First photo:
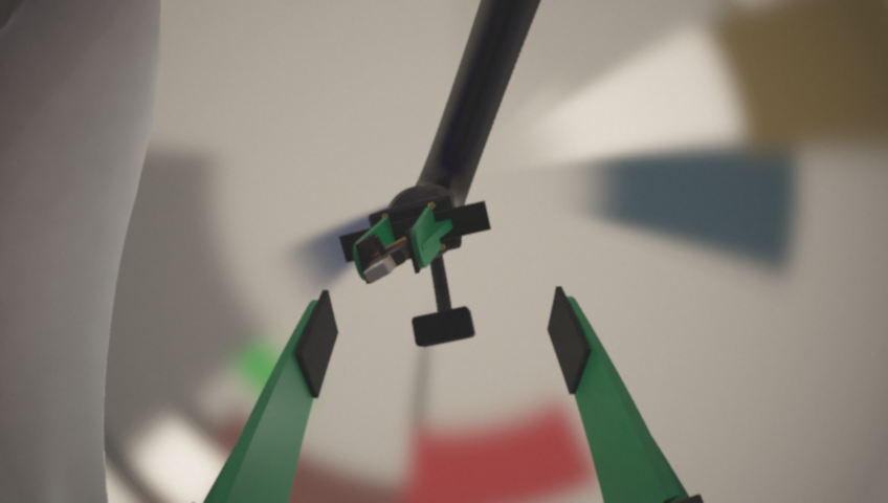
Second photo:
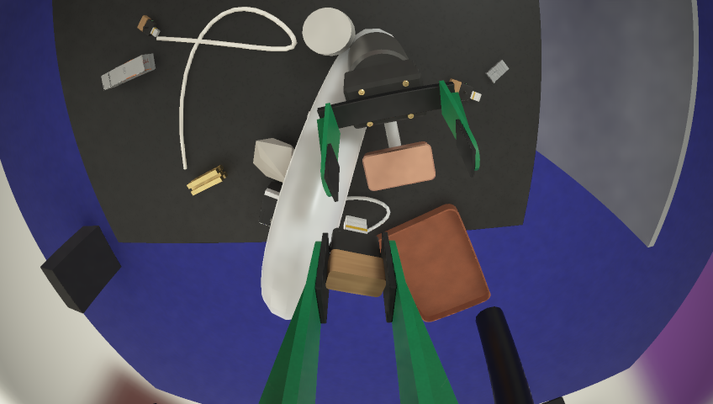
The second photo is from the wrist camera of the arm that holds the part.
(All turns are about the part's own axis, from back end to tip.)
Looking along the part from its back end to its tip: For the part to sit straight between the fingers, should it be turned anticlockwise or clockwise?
Anticlockwise

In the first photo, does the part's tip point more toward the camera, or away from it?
Toward

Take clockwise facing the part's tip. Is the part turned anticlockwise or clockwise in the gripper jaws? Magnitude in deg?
Anticlockwise, 15.3°

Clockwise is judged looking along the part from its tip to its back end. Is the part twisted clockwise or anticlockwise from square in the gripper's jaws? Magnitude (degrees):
Anticlockwise, 15.3°
